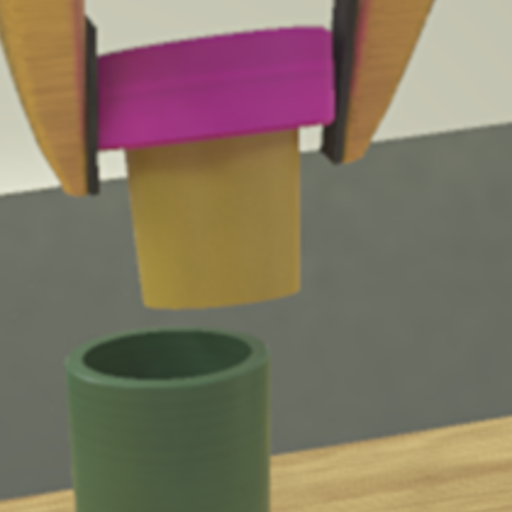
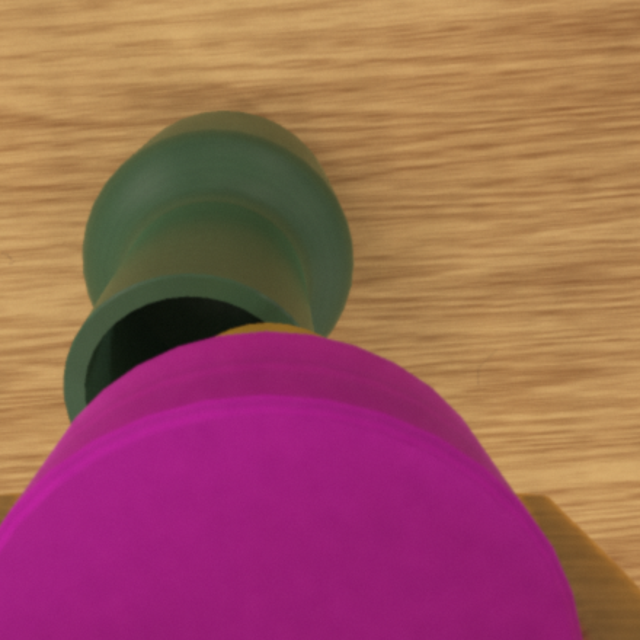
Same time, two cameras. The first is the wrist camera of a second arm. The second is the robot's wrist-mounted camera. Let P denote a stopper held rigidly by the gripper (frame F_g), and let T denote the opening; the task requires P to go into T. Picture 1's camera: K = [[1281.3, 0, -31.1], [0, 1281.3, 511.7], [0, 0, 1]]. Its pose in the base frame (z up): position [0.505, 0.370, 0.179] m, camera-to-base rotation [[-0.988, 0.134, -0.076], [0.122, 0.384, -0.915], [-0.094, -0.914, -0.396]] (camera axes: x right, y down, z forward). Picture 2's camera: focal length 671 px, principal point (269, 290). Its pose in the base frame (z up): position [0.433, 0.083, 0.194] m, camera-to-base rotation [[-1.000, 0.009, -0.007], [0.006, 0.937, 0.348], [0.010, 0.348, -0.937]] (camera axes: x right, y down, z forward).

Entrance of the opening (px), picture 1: (166, 353)
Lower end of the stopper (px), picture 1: (220, 296)
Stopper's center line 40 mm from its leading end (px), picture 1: (206, 80)
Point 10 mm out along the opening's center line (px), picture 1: (164, 303)
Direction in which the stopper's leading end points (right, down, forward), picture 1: [0.12, 0.96, 0.27]
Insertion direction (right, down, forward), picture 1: [0.09, 0.91, 0.40]
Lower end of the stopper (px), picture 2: (269, 426)
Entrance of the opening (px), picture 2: (193, 397)
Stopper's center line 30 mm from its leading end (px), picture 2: (269, 559)
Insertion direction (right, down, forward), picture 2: [-0.01, -0.35, 0.94]
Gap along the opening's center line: 9.9 mm
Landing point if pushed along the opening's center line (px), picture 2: (268, 391)
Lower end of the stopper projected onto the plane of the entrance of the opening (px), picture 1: (221, 345)
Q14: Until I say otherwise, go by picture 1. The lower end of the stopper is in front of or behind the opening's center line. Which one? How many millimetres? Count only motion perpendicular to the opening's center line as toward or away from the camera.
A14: Behind, 3.9 mm
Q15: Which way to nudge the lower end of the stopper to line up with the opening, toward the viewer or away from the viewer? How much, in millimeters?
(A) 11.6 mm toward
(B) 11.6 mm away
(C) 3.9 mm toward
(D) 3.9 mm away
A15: C
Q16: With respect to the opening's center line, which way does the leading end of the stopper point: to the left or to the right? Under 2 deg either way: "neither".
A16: Right
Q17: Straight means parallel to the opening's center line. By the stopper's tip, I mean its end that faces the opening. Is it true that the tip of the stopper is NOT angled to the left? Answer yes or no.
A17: yes
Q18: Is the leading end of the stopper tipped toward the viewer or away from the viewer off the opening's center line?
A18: Toward
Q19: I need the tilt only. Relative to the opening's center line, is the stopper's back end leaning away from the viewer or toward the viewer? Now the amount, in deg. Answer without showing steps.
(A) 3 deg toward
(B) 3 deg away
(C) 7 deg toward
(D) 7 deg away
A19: D
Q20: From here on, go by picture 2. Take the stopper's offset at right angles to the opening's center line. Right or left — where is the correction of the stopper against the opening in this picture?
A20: Left
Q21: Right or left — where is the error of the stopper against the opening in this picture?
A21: Right
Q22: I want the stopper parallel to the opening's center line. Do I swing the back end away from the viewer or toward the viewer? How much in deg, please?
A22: Away, 8 deg
